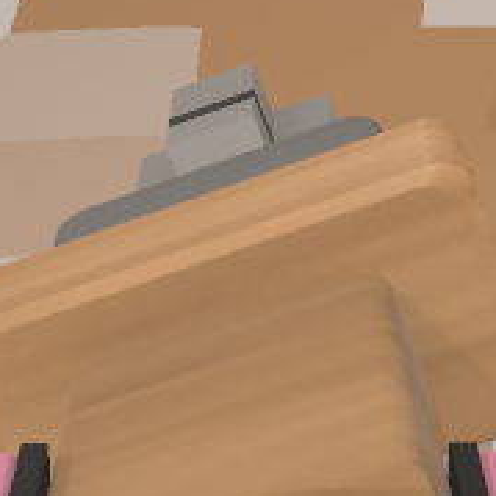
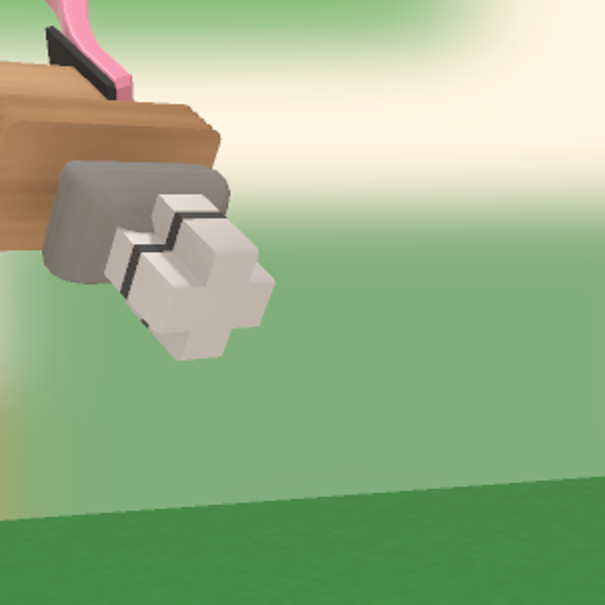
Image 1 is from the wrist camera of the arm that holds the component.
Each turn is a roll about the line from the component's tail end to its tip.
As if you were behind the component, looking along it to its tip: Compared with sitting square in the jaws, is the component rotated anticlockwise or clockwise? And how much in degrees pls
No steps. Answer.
20.6° anticlockwise
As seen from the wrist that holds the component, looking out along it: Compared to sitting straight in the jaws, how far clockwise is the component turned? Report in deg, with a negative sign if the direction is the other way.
-20.6
